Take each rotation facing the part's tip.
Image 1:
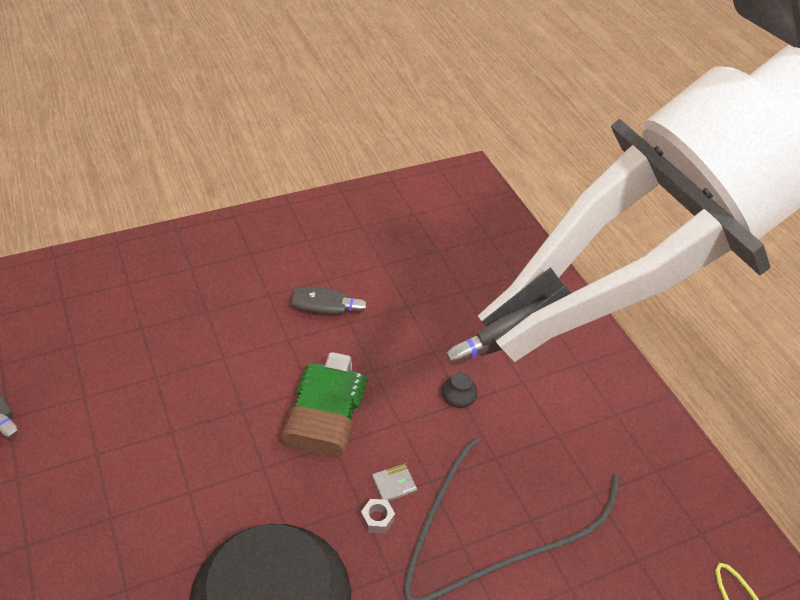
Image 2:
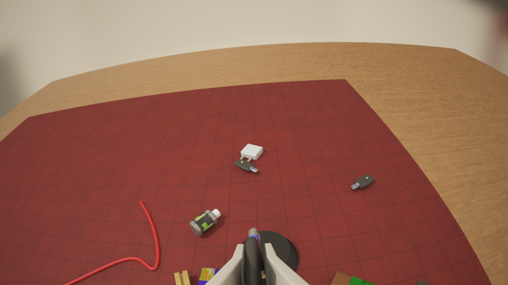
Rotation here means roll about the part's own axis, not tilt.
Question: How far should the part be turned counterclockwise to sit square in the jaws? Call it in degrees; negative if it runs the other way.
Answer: +15
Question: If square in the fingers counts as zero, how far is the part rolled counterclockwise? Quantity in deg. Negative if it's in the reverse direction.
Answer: -15
